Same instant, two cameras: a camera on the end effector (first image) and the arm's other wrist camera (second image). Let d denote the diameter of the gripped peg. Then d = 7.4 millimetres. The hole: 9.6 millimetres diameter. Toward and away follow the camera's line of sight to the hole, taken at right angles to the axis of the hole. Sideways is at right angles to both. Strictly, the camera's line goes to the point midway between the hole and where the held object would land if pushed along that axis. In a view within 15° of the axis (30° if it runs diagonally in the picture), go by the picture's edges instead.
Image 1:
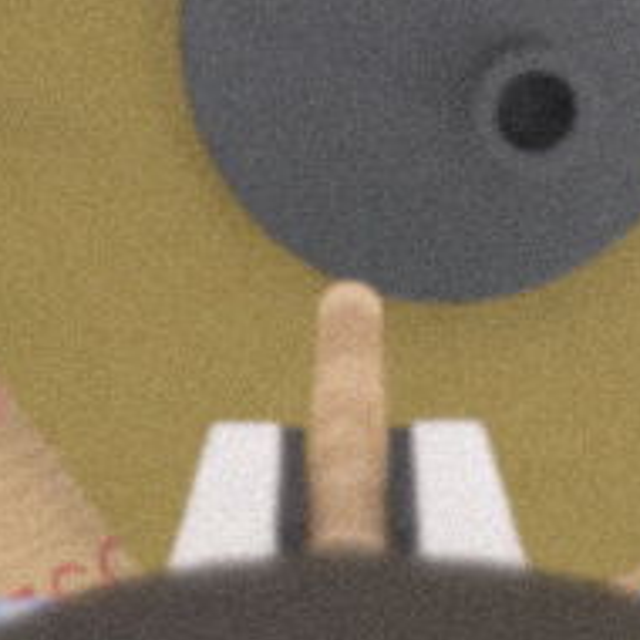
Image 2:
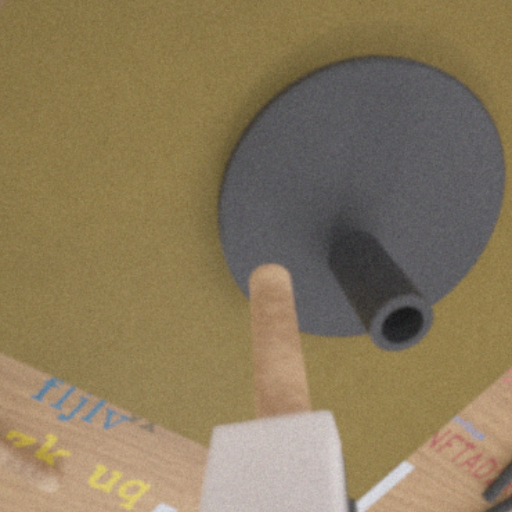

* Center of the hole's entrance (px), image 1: [536, 112]
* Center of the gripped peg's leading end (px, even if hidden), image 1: [349, 308]
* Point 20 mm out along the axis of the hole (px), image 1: [552, 135]
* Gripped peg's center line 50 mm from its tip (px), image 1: [347, 534]
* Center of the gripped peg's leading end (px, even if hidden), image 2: [269, 279]
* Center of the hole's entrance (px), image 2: [402, 325]
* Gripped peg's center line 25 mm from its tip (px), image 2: [280, 381]
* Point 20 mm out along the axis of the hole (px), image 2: [449, 391]
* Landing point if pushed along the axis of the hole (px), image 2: [269, 277]
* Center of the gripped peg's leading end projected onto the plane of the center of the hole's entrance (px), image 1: [350, 307]

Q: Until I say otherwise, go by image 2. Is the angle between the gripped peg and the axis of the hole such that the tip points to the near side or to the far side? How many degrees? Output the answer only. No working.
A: Near side, 1°

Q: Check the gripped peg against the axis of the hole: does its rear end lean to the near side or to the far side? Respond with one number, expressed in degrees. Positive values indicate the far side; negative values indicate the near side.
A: 1

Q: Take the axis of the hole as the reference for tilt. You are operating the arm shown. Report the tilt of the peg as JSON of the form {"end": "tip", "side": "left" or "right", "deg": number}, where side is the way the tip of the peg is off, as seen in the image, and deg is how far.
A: {"end": "tip", "side": "right", "deg": 9}

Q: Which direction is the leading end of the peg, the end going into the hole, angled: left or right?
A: right

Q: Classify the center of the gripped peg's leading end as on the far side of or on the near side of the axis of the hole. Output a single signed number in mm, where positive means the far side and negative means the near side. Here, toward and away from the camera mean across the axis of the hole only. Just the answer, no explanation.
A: -26.4
